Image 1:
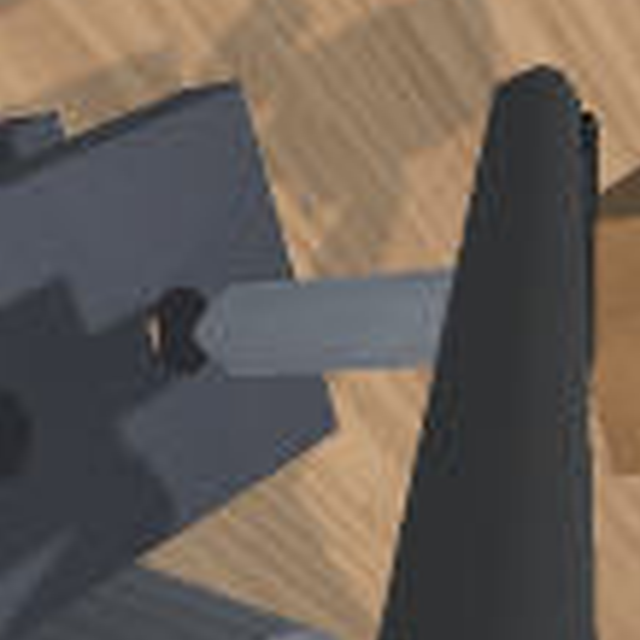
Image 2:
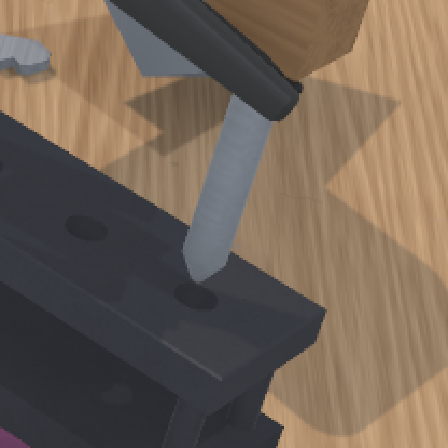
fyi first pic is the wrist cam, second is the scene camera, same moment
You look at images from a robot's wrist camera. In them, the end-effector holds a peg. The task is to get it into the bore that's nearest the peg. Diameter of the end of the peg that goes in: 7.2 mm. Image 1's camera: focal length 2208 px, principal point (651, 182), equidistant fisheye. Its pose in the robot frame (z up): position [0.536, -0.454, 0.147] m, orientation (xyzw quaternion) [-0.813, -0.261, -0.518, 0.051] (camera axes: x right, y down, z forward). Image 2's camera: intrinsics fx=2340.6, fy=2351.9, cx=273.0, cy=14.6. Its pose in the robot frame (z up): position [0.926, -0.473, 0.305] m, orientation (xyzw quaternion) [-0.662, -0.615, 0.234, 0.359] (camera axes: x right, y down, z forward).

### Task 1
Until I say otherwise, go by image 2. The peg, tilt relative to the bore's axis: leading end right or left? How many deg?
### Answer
right, 1°
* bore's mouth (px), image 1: (183, 330)
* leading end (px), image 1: (203, 332)
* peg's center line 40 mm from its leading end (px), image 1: (608, 305)
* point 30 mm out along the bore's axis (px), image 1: (470, 310)
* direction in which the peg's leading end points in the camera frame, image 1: [-0.83, 0.09, 0.55]
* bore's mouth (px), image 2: (195, 296)
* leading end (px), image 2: (197, 278)
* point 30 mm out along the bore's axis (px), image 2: (250, 136)
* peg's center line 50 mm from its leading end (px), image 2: (287, 1)
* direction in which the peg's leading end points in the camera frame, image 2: [-0.28, 0.87, 0.41]
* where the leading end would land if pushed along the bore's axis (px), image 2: (191, 294)
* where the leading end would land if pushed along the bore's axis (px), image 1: (177, 334)
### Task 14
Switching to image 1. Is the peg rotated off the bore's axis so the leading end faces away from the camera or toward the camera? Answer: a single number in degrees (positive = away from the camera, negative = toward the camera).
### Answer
1
